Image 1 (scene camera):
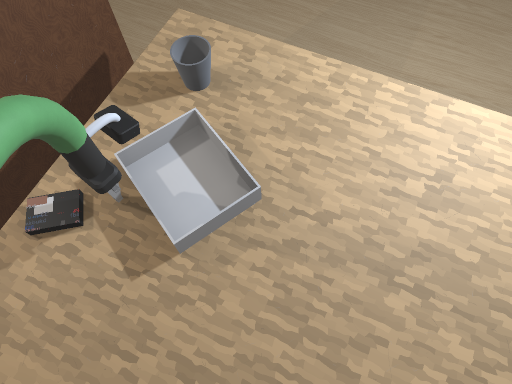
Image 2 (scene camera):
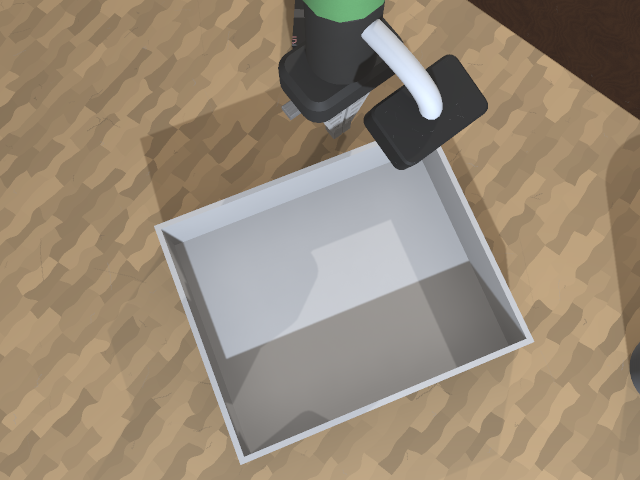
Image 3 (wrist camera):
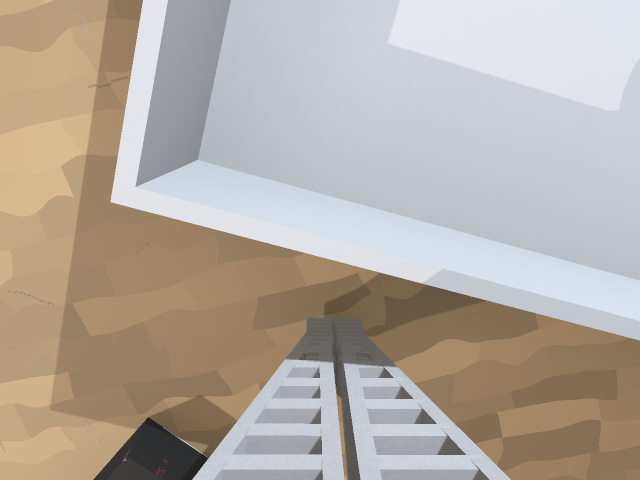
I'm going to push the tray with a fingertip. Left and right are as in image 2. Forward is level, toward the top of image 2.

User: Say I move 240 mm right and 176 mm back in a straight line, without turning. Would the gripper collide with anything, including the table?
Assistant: Yes
